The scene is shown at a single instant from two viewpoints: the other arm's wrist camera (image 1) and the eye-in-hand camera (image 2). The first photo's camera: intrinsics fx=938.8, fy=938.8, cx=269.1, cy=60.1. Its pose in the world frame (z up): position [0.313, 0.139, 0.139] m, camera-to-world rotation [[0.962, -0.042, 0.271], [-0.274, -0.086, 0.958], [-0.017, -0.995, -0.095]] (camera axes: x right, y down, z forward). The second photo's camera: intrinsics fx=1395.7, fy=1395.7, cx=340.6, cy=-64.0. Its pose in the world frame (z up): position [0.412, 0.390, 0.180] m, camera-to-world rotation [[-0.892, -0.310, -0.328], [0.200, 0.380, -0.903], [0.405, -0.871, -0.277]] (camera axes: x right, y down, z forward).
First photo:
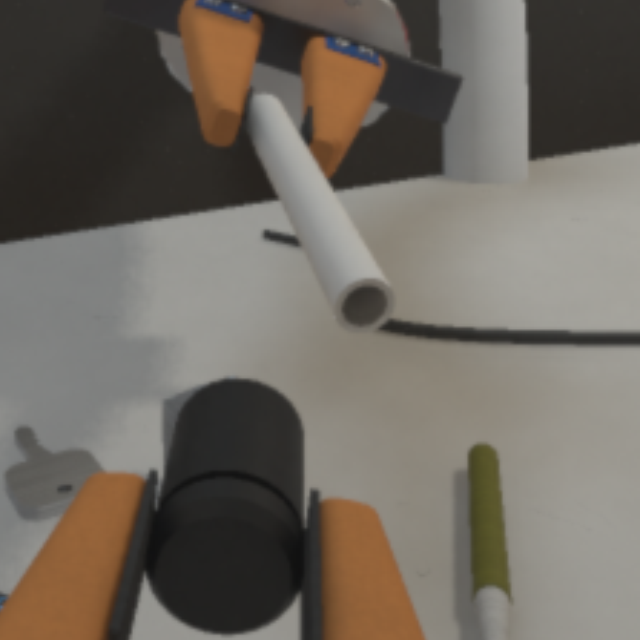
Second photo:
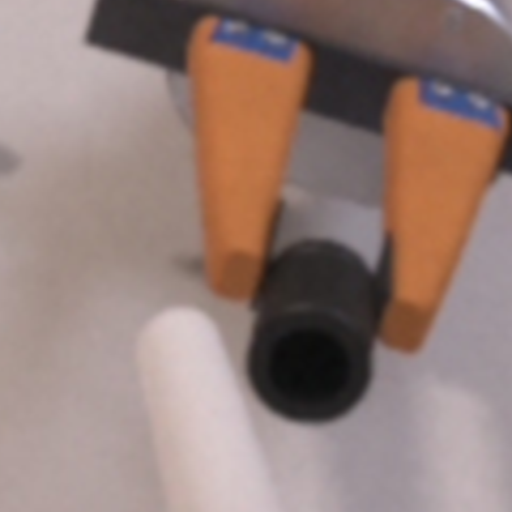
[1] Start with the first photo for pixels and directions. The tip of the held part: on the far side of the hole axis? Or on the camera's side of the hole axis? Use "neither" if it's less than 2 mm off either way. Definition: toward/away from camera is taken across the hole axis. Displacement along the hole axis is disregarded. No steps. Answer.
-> camera's side
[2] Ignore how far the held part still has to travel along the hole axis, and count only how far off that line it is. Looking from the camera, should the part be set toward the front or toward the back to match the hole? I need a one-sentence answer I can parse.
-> It should be set toward the back.
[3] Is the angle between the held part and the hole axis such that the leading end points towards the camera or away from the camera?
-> away
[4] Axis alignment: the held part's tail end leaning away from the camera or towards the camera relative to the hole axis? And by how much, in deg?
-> 7.7° towards
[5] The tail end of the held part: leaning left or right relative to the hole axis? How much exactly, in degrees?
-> 13.9° left
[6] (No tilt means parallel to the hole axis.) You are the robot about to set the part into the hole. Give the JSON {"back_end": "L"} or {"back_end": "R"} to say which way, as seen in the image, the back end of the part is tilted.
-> {"back_end": "L"}
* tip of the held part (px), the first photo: [364, 306]
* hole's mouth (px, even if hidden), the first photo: [239, 435]
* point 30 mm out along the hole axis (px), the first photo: [252, 322]
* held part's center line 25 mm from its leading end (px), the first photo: [321, 224]
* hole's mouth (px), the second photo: [309, 367]
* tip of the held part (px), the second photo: [178, 348]
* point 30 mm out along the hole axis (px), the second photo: [291, 499]
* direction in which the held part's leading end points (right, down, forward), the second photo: [-0.23, -0.14, 0.96]
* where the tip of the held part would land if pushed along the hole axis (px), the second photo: [206, 268]
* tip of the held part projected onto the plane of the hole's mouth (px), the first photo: [376, 388]
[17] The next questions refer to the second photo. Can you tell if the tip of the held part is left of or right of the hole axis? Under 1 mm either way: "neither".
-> left
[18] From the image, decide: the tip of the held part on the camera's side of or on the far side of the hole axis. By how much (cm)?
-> 0.99 cm to the camera's side
